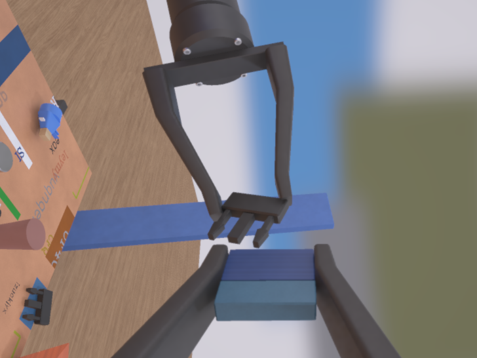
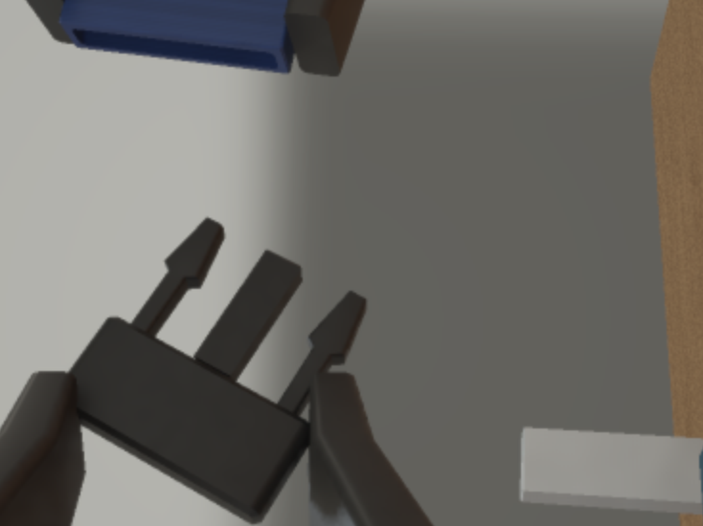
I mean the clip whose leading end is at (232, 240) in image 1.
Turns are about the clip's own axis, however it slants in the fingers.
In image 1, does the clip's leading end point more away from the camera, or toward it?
Toward

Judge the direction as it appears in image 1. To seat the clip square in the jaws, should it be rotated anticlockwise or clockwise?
Anticlockwise

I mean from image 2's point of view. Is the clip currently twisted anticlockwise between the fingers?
Yes
